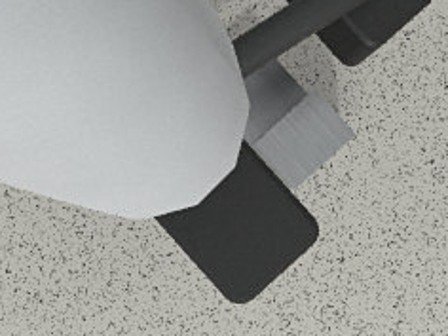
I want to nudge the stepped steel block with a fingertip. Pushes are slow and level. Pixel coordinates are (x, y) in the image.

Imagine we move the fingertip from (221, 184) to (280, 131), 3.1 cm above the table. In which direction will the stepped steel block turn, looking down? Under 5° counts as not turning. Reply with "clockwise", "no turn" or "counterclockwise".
no turn
